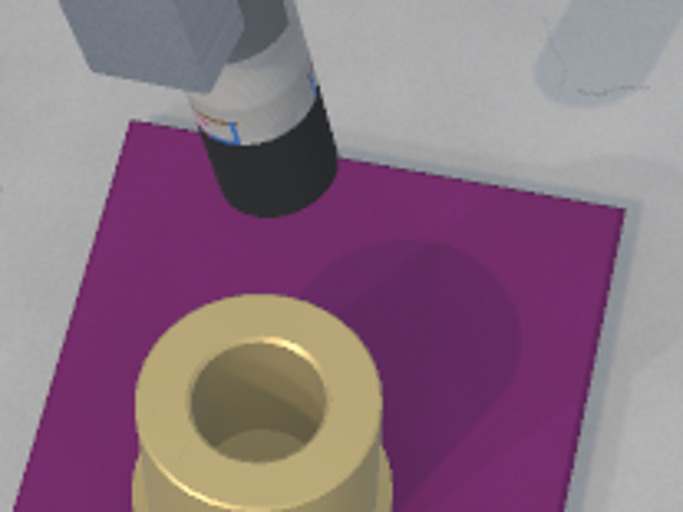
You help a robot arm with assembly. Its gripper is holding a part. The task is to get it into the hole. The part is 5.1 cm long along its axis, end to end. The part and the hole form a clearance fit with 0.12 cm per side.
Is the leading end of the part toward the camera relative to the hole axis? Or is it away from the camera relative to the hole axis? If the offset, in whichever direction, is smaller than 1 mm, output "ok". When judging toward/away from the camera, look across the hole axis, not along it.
away
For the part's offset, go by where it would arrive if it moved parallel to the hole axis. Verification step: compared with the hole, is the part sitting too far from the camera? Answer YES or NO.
YES
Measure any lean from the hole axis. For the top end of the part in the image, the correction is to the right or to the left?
right
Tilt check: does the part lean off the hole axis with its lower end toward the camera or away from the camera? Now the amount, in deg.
toward, 5.5°
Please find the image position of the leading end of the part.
x=278, y=170
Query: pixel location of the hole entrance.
x=258, y=399
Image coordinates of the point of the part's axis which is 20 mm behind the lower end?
x=240, y=51
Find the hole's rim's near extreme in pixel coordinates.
x=260, y=459
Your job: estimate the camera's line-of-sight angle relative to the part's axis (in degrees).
41.3°
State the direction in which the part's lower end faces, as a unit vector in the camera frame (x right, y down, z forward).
[0.22, 0.45, 0.87]
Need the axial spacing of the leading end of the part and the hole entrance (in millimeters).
26.2 mm
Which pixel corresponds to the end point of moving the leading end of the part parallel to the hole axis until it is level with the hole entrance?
x=281, y=291
